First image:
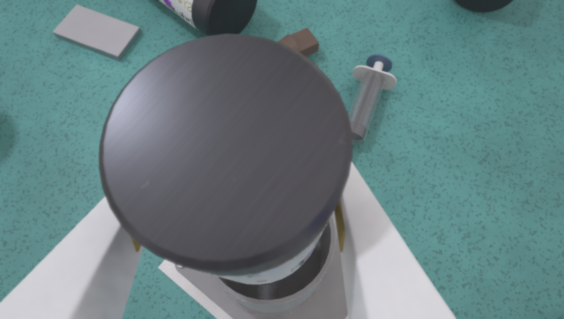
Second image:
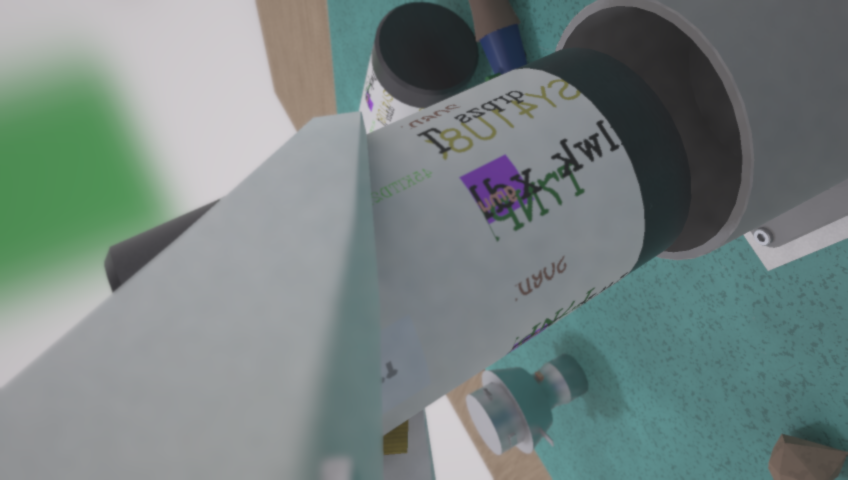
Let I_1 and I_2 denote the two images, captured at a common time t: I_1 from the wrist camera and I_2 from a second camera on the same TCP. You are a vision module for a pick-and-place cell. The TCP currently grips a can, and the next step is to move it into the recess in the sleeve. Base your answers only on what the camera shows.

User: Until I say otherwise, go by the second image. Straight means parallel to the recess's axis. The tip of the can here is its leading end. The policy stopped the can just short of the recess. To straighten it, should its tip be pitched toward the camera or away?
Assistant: Its tip should be pitched toward the camera.
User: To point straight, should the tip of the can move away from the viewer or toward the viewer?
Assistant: toward
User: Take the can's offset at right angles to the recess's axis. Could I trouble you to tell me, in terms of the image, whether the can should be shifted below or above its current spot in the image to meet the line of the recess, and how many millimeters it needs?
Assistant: Above, 1.4 mm
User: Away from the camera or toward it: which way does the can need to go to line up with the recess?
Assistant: toward
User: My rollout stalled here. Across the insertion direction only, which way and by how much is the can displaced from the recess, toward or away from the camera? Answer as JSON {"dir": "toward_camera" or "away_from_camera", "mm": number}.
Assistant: {"dir": "away_from_camera", "mm": 4.5}
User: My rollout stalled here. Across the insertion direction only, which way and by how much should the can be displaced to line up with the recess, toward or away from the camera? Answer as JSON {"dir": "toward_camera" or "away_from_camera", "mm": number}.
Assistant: {"dir": "toward_camera", "mm": 4.5}
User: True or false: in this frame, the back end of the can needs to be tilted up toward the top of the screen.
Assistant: True
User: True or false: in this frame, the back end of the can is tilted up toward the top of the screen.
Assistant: False
